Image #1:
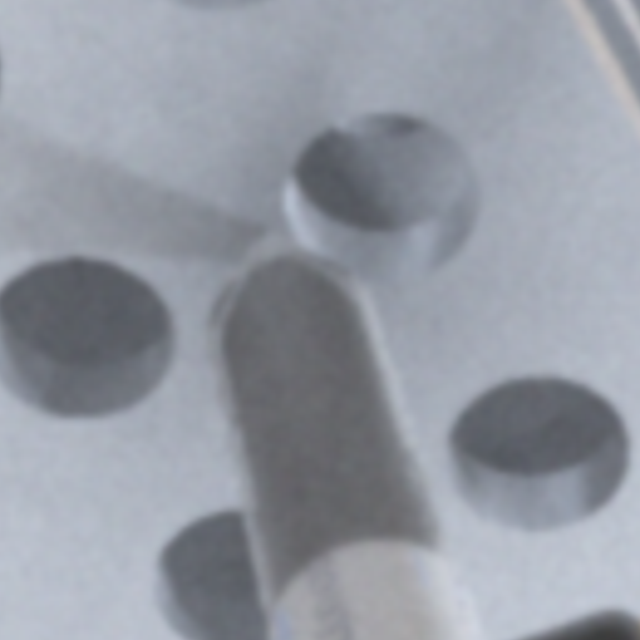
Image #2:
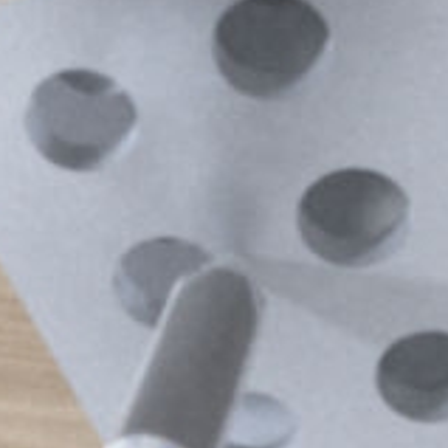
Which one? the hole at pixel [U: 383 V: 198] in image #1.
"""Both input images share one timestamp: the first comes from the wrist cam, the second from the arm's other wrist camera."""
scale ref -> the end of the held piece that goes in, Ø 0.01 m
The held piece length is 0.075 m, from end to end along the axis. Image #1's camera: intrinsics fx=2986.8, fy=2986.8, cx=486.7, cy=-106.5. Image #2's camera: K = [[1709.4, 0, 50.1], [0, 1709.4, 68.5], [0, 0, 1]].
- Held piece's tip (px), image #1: (269, 252)
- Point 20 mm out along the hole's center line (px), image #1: (387, 382)
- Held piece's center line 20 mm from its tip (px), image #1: (318, 433)
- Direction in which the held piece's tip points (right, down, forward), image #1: [-0.20, -0.39, 0.90]
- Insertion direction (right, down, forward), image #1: [-0.04, -0.41, 0.91]
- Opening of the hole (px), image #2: (168, 284)
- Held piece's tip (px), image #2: (235, 263)
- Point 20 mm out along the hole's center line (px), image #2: (154, 394)
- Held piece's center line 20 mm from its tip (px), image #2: (195, 371)
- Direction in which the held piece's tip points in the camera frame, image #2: [0.29, -0.42, 0.86]
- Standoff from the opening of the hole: 0.3 mm
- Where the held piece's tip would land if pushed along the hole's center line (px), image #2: (235, 261)
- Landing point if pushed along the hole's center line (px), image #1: (270, 249)
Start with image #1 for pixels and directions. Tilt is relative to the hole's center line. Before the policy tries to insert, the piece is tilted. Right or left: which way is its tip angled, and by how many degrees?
Left, 9 degrees
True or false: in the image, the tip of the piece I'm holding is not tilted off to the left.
False
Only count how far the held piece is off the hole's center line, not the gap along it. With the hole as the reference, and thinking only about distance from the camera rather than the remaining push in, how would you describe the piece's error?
Further from the camera than the target
